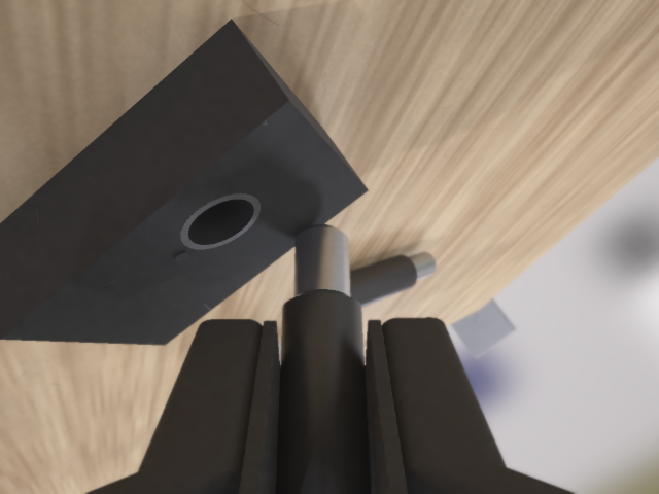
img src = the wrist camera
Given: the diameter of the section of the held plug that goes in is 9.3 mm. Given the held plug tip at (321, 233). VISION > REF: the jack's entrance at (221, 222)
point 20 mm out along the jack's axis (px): (288, 342)
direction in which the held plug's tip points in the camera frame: [-0.01, -0.88, 0.48]
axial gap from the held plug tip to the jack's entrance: 2 mm
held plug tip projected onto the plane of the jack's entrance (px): (316, 226)
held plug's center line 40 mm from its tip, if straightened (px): (459, 445)
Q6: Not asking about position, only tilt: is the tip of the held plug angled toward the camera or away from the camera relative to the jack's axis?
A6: away
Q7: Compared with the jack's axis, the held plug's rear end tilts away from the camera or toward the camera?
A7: toward
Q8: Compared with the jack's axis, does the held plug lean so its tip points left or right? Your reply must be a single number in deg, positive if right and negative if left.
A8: 29
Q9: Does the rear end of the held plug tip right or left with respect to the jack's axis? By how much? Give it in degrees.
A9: left, 29 degrees
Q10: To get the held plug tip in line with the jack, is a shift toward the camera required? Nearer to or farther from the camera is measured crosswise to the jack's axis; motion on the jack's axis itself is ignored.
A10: yes
